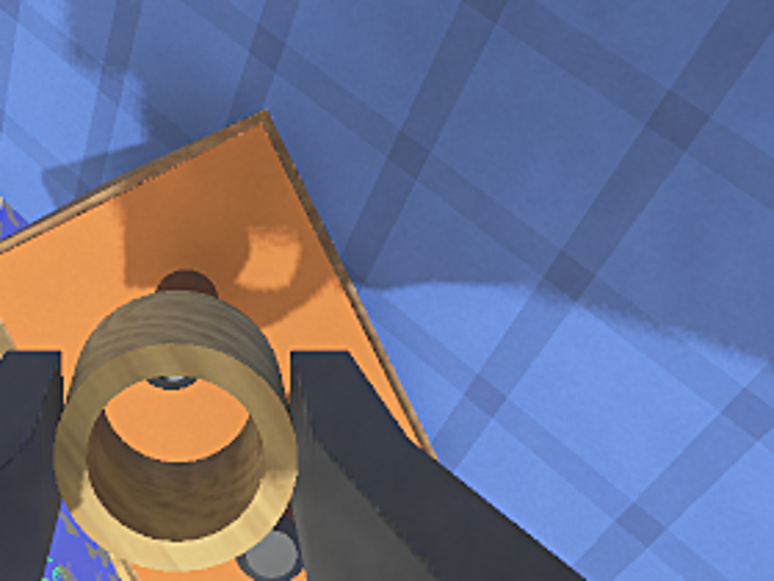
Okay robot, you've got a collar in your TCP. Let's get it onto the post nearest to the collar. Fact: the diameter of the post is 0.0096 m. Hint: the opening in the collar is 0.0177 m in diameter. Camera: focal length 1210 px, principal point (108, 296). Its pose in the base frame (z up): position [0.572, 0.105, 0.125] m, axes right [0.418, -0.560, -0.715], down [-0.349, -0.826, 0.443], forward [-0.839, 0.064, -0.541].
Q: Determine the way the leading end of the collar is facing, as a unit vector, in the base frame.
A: [-0.69, 0.23, -0.68]
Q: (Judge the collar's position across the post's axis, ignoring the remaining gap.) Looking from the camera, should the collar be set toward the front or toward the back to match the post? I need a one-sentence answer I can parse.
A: It should be set toward the front.
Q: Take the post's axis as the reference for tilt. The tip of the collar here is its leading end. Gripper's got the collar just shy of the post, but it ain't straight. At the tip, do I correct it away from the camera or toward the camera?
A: Away
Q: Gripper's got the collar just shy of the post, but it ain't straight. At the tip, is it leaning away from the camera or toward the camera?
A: Toward
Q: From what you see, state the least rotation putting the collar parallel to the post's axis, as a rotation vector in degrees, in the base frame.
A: [-3, -1, 3]
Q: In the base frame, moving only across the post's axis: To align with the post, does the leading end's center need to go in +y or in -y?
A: +y
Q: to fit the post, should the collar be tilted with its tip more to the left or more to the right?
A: right
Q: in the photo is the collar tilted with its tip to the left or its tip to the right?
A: left
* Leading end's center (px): (177, 390)
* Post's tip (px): (169, 356)
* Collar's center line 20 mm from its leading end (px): (174, 456)
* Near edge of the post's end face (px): (176, 331)
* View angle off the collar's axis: 19°
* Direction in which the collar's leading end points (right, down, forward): [0.07, -0.25, 0.97]
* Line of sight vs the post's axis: 15°
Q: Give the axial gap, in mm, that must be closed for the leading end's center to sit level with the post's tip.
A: Unclear from nearly end-on: probably 4 to 20 mm. A look from the side would settle it.
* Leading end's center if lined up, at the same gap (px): (164, 372)
